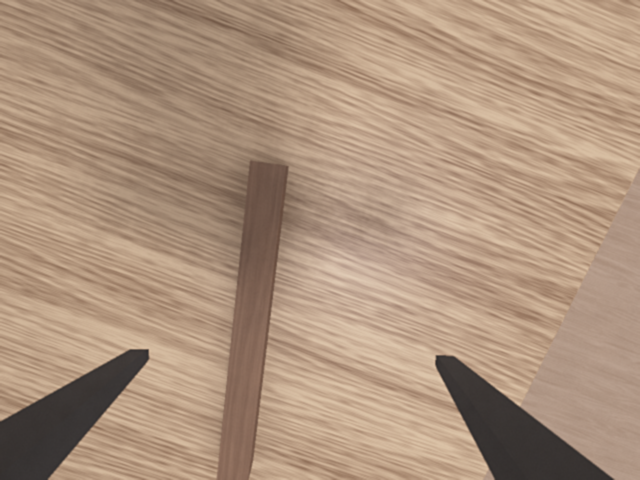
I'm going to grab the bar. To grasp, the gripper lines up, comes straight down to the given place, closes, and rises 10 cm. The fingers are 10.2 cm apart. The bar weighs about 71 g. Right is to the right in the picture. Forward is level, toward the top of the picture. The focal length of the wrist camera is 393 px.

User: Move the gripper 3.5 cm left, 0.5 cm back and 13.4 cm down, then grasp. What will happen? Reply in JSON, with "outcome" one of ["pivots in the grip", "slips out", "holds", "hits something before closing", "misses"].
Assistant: {"outcome": "holds"}

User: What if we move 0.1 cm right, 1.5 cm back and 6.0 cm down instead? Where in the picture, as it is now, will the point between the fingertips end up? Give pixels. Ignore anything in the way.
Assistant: (303, 331)

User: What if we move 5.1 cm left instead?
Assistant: (148, 356)
